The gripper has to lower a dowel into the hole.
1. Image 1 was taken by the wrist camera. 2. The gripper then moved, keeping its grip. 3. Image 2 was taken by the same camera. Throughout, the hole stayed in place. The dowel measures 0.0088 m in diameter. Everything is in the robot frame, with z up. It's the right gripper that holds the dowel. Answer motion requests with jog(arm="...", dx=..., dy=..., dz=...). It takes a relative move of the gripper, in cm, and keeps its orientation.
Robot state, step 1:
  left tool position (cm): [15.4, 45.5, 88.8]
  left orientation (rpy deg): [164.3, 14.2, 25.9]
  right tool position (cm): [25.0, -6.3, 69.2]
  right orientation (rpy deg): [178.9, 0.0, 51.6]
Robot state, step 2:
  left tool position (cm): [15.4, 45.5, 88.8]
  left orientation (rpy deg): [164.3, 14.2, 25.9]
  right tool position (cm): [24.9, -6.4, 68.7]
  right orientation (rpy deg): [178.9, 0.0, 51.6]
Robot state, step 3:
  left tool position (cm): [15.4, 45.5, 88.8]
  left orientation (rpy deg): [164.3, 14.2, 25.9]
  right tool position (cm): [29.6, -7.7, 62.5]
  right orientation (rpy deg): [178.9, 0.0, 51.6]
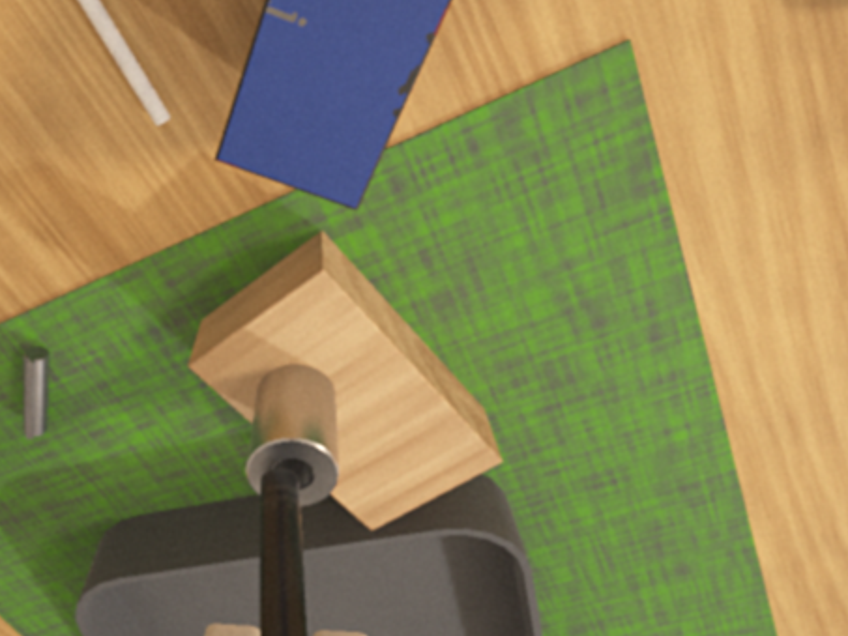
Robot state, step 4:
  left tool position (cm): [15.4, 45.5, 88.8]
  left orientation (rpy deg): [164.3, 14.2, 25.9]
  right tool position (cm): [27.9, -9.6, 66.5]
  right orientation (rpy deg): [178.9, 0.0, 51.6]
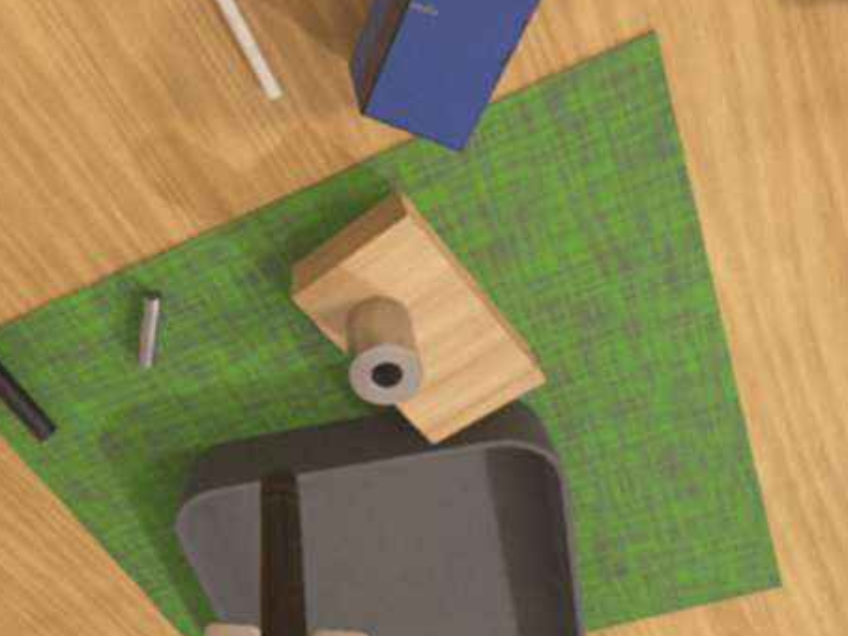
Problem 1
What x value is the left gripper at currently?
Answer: 15.4
